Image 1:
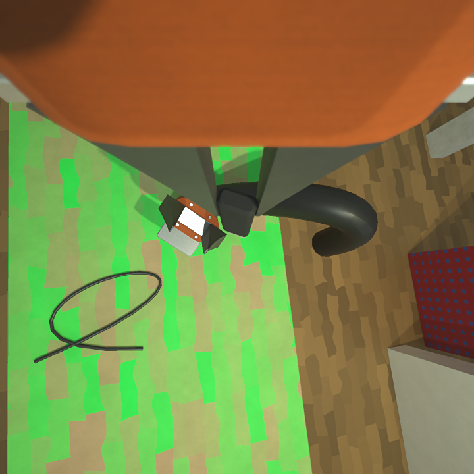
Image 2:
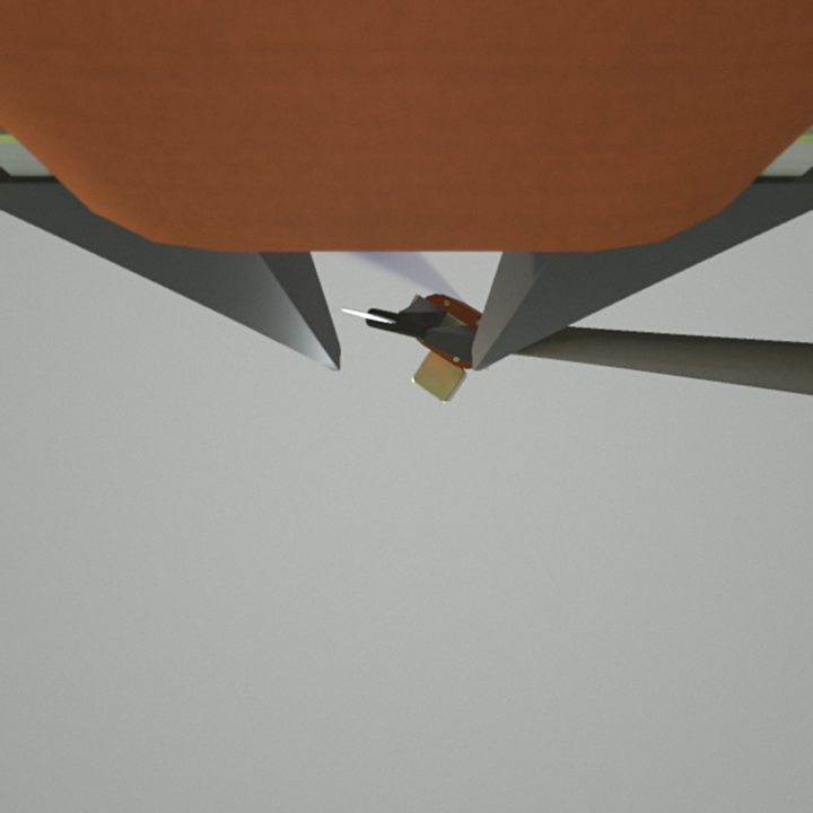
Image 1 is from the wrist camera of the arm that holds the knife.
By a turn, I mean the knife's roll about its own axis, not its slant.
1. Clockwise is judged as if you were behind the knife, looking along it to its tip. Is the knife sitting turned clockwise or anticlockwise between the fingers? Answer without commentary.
clockwise
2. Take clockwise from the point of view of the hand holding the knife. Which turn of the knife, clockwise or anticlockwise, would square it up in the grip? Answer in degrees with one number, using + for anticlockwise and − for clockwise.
+19
